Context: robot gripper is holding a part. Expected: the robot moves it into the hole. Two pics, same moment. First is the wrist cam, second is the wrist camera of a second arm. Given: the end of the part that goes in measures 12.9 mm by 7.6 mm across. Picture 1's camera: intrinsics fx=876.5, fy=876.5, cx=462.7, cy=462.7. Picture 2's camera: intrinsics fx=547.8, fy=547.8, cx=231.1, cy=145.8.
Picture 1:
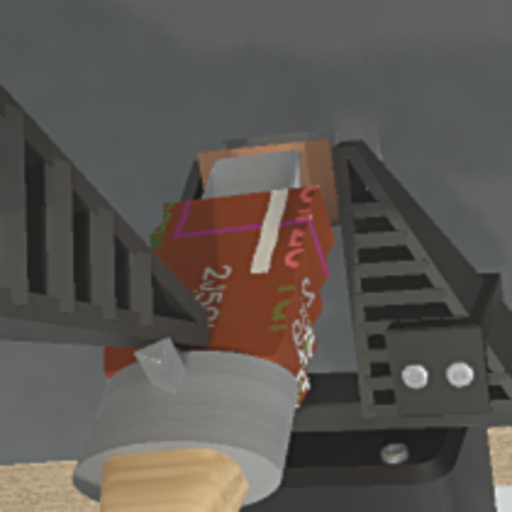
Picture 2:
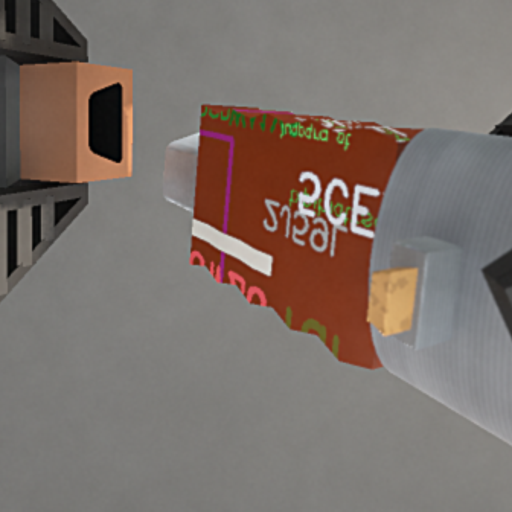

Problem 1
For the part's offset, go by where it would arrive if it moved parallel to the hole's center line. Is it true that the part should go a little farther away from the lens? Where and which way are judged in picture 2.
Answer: No
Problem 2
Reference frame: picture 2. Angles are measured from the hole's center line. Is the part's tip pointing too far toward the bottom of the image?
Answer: No
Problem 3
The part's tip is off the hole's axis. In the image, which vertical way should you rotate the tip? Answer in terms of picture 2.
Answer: Down
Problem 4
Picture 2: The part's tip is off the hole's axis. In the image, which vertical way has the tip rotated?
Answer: Up
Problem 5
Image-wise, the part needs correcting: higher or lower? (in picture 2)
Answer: Higher
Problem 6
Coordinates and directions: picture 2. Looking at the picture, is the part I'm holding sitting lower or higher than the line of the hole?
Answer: lower
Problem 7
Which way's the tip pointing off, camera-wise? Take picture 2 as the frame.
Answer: Away from the camera.
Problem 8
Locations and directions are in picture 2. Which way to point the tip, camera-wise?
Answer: Toward the camera.
